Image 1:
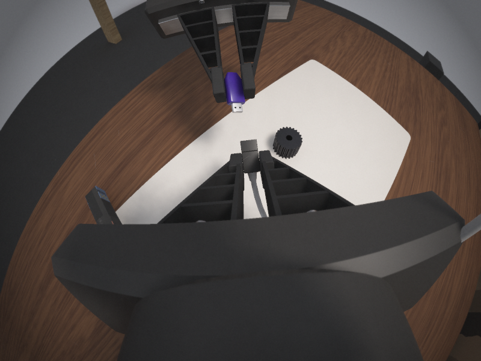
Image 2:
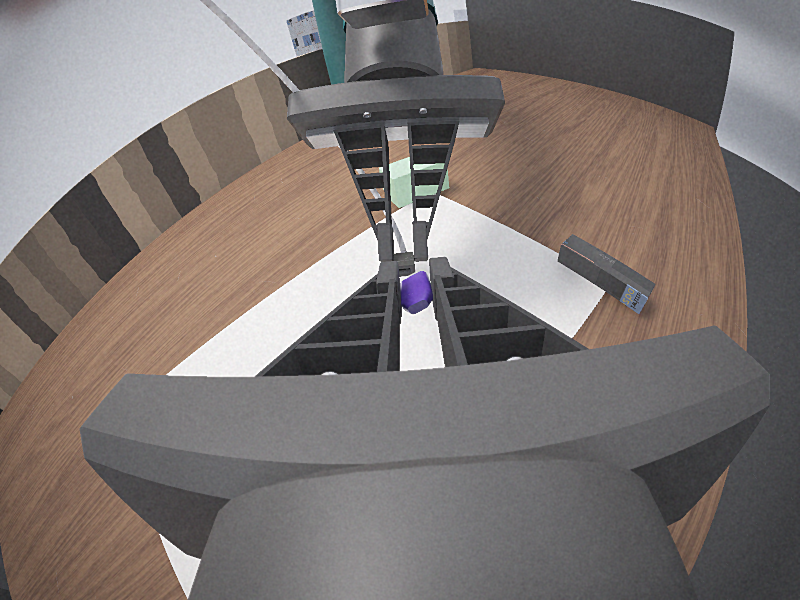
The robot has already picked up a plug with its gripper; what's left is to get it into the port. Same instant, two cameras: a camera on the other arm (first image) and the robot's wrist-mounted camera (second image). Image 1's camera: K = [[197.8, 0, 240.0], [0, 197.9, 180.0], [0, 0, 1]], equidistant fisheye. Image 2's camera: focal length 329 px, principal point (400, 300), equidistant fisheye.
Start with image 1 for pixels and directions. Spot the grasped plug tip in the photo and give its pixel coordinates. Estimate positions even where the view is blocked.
(237, 112)

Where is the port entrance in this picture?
(248, 140)

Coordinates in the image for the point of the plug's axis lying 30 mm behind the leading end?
(232, 77)

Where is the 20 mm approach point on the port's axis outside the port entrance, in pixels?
(244, 115)

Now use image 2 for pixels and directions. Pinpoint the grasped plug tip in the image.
(413, 275)

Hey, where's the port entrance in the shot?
(404, 271)

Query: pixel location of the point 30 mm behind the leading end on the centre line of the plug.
(417, 303)

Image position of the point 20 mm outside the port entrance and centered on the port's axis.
(404, 285)

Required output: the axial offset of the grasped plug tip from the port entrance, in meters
0.0214 m

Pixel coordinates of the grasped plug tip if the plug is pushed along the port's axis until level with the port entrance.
(412, 260)

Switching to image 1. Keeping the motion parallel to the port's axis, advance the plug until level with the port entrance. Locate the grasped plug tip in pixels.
(241, 140)

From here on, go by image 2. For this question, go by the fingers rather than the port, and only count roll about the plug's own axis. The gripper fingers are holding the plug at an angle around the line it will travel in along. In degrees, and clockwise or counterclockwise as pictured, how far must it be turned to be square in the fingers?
24 degrees, clockwise

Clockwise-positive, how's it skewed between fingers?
-24°

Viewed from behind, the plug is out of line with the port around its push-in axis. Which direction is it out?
Counterclockwise

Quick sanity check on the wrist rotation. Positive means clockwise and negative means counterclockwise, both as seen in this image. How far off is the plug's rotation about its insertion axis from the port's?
-23°

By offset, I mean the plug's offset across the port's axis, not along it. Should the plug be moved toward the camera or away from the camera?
away from the camera

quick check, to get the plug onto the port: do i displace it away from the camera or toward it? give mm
away from the camera, 5.9 mm

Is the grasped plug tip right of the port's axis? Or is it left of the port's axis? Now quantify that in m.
Right, 0.0048 m

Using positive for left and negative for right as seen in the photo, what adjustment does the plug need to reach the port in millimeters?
+4.8 mm
